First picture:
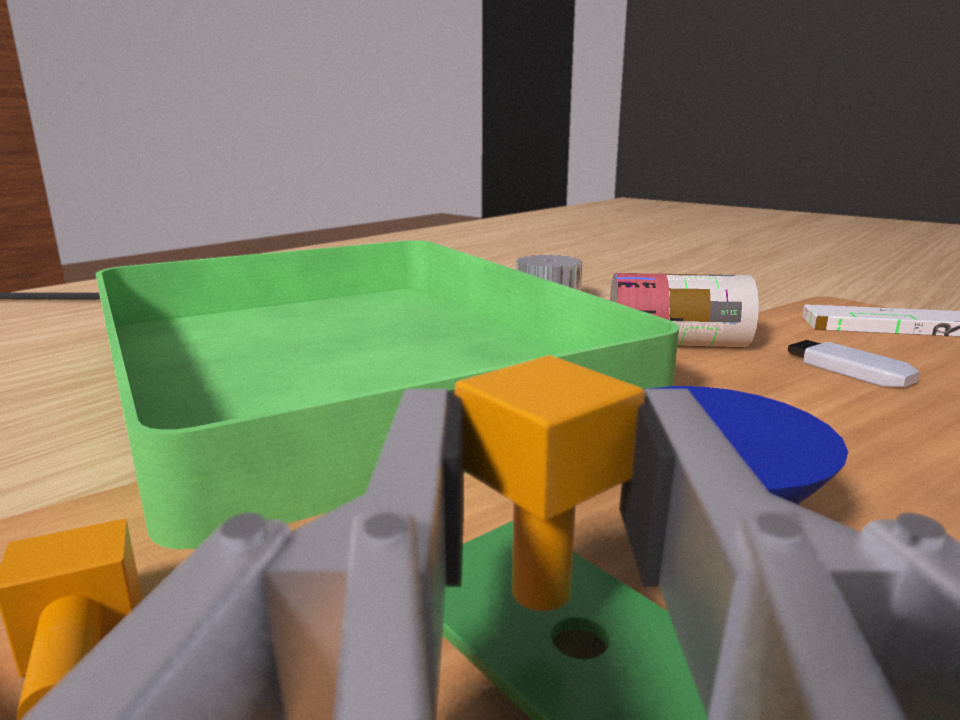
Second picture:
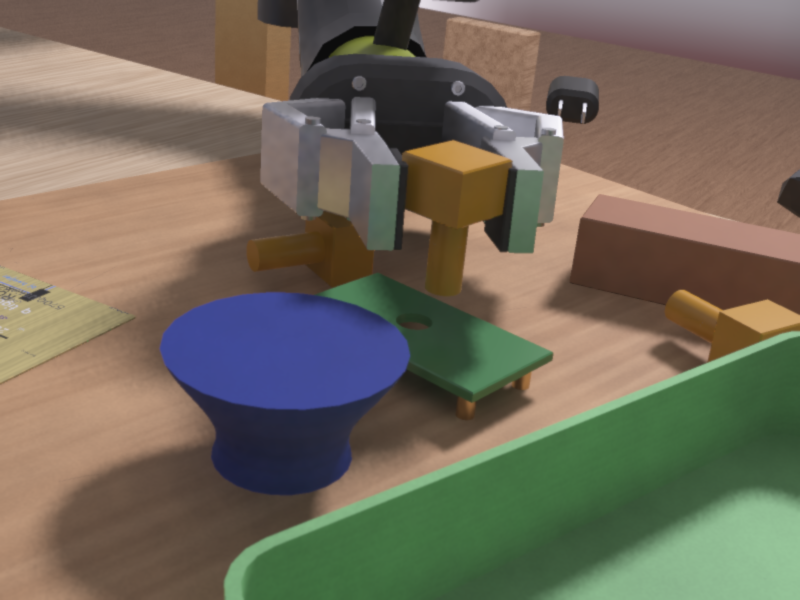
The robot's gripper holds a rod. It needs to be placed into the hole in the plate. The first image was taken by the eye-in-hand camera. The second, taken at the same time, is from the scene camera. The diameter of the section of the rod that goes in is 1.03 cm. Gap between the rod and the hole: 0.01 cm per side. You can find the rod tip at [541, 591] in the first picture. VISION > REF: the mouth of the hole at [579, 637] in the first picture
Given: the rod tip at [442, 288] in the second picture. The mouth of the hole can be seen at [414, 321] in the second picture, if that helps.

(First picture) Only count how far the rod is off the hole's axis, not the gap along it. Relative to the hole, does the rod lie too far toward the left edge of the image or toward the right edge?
It lies too far toward the left edge.

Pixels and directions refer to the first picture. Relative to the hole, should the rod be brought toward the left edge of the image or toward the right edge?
It should be brought toward the right edge.

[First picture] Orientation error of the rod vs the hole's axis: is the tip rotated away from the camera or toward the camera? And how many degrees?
0 degrees

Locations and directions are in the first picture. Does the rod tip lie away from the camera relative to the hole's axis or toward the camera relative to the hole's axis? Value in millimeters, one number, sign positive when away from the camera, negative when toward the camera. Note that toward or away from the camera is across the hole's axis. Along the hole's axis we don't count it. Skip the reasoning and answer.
-1.3

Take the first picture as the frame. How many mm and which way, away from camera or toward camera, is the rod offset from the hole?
1.3 mm toward the camera.

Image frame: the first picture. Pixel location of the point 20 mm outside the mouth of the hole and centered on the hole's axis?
[585, 542]

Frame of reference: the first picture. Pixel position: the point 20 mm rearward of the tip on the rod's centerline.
[544, 490]

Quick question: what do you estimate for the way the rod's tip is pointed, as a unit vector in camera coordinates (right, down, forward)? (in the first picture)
[0.00, 0.94, 0.33]

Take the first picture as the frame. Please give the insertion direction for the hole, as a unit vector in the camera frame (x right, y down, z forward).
[0.00, 0.94, 0.33]

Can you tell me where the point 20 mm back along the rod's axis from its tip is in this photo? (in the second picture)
[450, 221]

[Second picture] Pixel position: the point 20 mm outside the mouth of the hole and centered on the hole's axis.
[420, 256]

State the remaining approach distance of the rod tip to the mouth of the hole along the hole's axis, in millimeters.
10.3 mm

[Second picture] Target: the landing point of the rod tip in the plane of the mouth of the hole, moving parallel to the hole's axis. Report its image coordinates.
[439, 321]

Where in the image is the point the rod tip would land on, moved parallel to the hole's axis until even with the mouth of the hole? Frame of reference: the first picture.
[539, 638]
